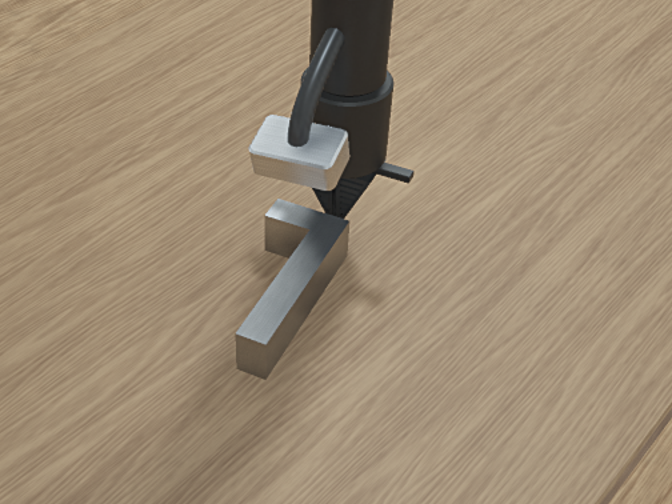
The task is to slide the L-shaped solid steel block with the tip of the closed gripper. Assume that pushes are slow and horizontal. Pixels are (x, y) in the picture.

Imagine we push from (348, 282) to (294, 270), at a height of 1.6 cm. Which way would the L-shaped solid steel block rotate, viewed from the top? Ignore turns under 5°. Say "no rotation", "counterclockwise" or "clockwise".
counterclockwise
